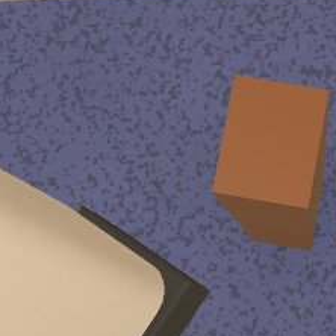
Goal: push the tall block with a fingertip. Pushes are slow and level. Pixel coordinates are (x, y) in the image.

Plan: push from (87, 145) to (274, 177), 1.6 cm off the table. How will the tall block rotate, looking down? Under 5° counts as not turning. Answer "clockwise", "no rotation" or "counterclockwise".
clockwise
